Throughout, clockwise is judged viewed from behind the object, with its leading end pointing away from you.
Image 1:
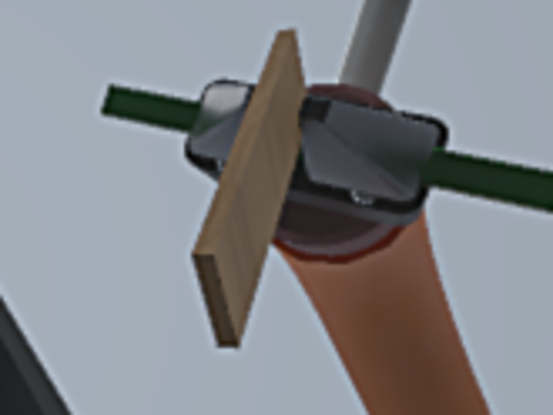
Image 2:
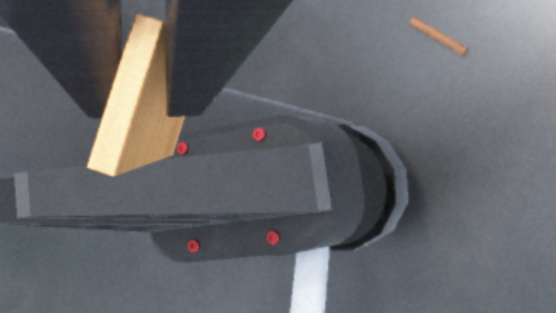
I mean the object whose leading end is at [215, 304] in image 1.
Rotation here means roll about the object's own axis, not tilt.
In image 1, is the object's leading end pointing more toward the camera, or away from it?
Toward
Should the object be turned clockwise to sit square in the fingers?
No
